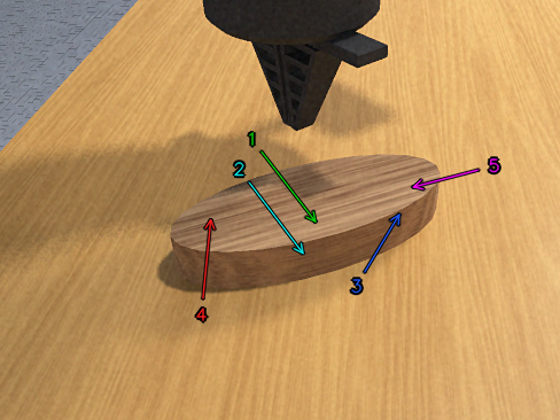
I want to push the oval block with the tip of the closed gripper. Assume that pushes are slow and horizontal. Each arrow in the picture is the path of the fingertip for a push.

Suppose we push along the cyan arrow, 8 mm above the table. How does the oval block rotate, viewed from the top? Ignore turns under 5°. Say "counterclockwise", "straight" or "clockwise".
counterclockwise
